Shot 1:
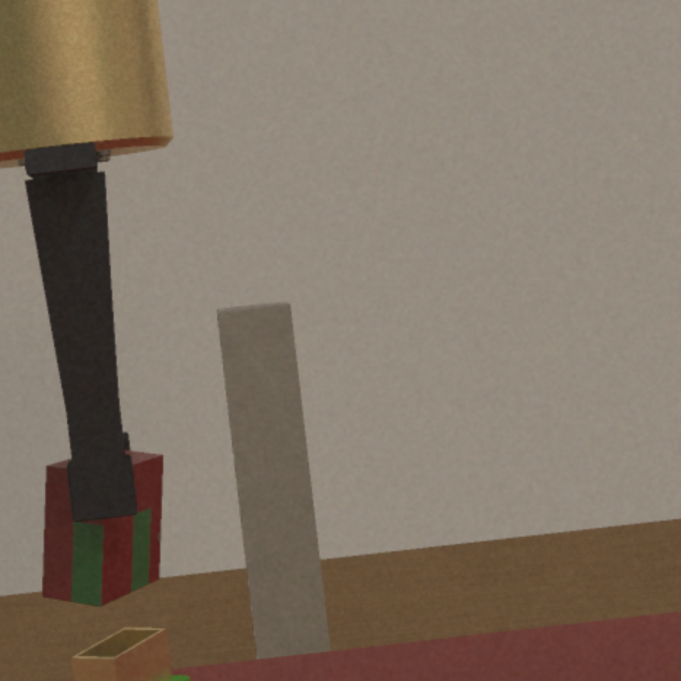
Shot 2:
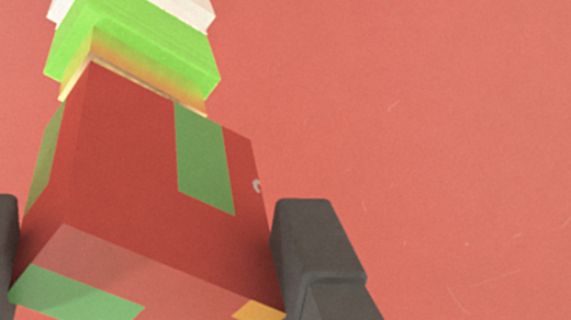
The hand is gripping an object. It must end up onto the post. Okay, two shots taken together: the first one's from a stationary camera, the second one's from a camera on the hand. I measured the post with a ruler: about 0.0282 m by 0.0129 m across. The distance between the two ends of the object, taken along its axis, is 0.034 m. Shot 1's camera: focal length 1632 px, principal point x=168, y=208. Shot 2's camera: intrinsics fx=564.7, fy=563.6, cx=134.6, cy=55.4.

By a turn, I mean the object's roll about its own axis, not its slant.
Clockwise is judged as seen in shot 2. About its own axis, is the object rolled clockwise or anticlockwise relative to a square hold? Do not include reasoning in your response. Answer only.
Clockwise

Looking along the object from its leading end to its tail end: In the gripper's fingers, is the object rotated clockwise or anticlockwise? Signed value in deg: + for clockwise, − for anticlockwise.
-29

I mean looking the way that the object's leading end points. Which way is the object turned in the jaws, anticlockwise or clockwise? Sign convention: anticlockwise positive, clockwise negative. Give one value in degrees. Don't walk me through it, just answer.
-29
